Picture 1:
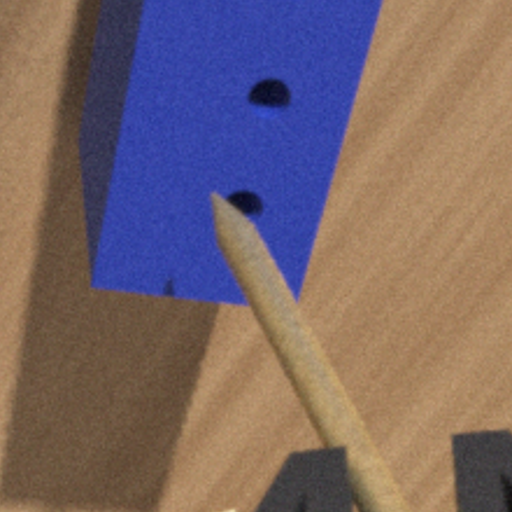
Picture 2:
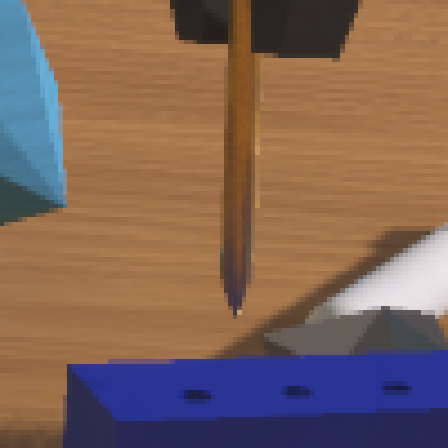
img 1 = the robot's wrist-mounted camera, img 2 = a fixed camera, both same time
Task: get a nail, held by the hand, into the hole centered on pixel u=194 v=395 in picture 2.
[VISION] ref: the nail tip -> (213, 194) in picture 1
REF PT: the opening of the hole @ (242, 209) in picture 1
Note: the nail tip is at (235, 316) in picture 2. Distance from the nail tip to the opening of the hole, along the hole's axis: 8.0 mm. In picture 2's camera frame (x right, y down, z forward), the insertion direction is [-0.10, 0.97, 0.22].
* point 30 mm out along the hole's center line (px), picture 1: (278, 389)
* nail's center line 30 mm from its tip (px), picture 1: (335, 420)
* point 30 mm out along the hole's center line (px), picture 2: (212, 147)
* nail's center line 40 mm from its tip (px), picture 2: (246, 25)
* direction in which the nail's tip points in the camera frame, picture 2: [-0.11, 0.85, 0.52]
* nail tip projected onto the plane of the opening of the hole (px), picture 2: (230, 380)
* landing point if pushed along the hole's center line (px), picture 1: (205, 151)

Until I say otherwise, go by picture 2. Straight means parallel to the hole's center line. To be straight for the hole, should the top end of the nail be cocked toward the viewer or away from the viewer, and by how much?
Away from the viewer, 19°

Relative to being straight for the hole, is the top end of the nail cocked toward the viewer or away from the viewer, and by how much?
Toward the viewer, 19°

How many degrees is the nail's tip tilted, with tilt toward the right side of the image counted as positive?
2°

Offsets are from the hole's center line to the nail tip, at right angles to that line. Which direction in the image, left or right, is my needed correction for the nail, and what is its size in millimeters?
Left, 4 mm

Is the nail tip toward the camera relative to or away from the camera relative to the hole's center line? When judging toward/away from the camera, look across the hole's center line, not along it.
away

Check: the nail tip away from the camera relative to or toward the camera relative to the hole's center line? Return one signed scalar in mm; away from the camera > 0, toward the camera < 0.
7

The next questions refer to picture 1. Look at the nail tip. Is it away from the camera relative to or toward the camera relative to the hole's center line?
toward
